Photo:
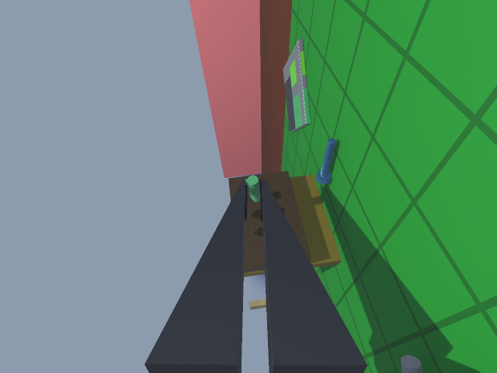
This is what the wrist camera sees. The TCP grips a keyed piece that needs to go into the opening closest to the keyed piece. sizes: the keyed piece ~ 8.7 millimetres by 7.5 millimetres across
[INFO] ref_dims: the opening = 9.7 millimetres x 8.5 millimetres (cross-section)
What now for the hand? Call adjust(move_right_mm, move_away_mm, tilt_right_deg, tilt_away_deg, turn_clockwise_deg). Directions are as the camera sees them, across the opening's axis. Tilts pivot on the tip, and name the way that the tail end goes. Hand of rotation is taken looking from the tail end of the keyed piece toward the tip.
adjust(0.9, -1.5, 5, 7, -7)
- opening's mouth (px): (258, 214)
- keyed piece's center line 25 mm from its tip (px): (253, 182)
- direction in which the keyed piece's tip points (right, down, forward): [0.13, 0.46, 0.88]
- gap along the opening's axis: 2.40 cm
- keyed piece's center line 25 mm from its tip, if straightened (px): (256, 178)
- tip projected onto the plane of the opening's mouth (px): (257, 212)
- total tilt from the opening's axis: 8 degrees
